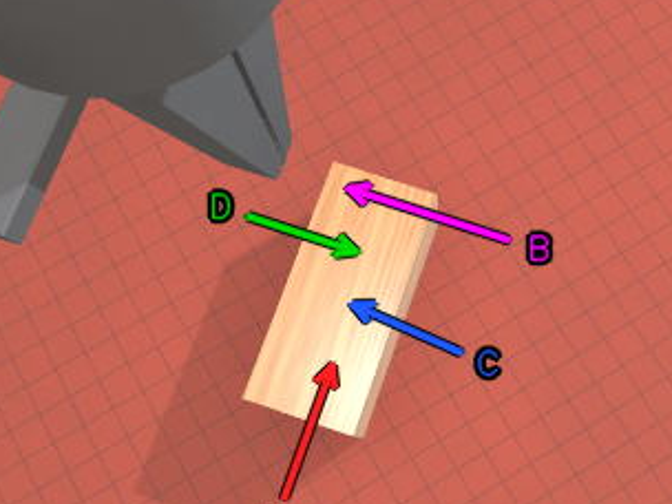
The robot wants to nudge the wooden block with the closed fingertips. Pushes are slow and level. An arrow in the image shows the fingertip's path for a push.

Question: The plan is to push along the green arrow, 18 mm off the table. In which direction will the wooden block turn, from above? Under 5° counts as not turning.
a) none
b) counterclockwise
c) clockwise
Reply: c
